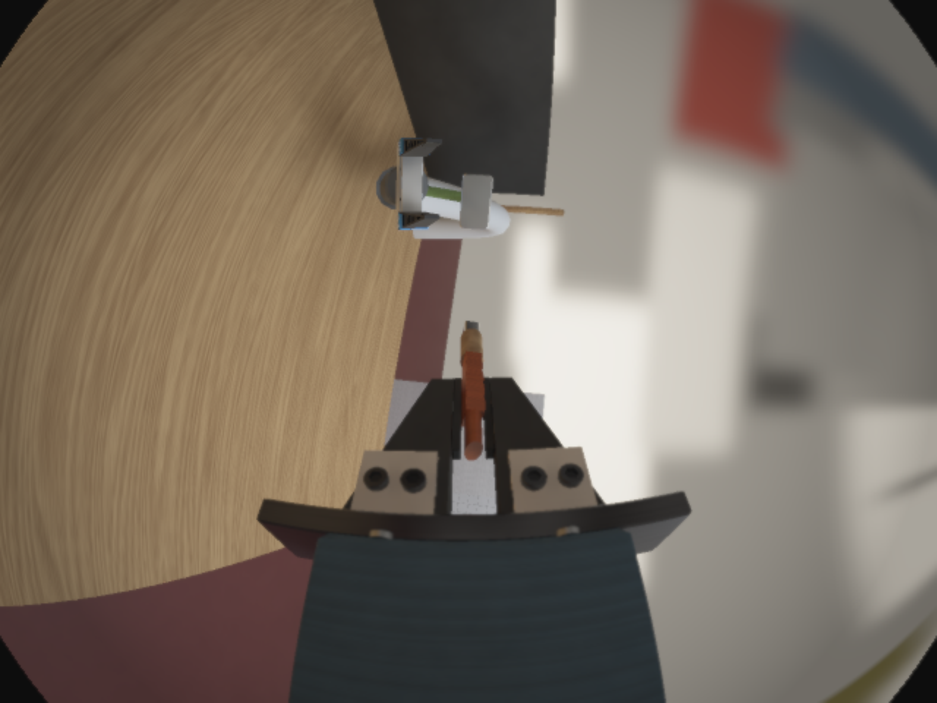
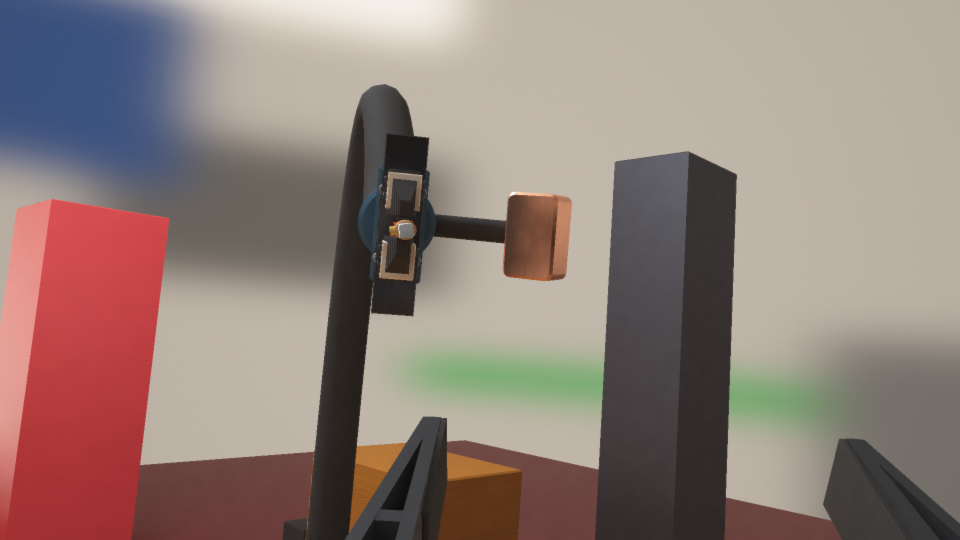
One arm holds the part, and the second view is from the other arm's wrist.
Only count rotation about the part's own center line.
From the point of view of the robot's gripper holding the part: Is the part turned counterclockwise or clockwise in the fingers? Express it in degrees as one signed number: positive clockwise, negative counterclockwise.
+12
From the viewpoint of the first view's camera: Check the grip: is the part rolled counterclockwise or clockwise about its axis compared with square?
clockwise
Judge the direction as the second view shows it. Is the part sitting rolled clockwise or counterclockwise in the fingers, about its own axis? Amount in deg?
12° counterclockwise
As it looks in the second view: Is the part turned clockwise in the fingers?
no
